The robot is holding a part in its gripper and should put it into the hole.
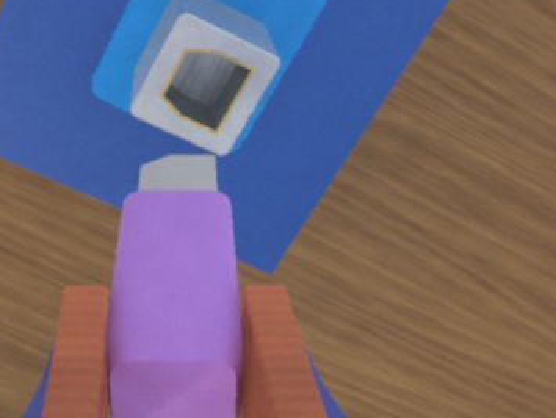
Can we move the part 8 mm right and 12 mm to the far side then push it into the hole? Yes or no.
No. That move goes the wrong way. Swing the part's back end 2° right and 4° to the near side, pivoting on its tip. Turn it 28° clockwise, as seen from its back end. Shift the part 8 mm right and 12 mm to the near side. Then push it straight in.
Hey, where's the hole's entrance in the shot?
(204, 87)
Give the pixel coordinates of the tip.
(178, 189)
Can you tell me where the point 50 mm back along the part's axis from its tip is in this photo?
(174, 374)
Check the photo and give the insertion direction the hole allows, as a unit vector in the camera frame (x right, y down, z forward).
[-0.01, -0.36, 0.93]
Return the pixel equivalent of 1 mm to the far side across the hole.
4.0
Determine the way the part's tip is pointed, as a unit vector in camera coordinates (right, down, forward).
[0.02, -0.43, 0.90]
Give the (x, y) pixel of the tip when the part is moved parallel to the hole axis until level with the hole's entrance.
(176, 136)
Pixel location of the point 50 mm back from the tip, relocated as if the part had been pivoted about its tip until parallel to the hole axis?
(184, 354)
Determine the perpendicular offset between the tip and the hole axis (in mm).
14 mm
